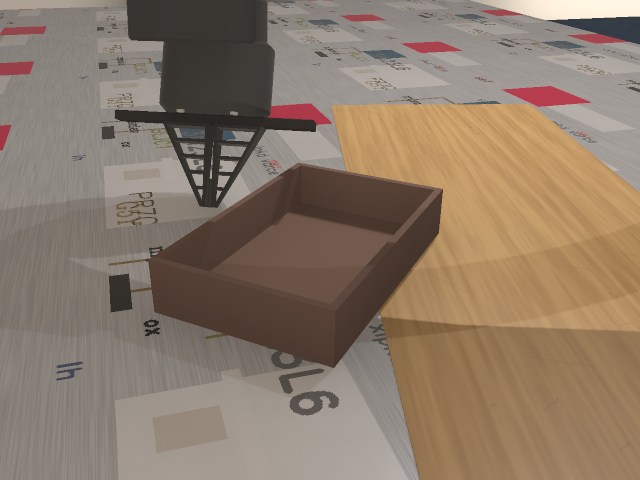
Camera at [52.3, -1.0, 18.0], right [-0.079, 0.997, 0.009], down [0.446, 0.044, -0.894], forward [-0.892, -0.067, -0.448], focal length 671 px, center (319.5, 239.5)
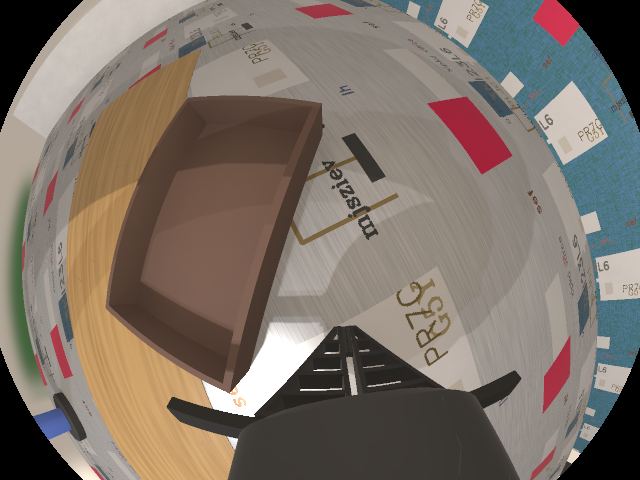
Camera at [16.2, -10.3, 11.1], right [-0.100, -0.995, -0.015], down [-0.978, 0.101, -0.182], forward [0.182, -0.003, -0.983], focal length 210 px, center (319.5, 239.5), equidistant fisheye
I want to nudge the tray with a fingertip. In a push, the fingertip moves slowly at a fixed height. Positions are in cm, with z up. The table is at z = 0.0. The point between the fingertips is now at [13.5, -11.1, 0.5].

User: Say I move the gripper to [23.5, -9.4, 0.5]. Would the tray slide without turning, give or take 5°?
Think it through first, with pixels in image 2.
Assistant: The push goes from [344, 328] to [295, 153].
In image 2, it goes mostly up.
The center of mass is at [202, 219]. Projected to the push's height, it's at [206, 221].
The push's line passes right of the center of mass.
Pushing up, right of the center of mass, turns it counterclockwise.
Answer: No.

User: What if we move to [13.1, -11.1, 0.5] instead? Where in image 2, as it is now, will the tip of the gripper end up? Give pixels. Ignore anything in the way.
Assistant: [345, 335]
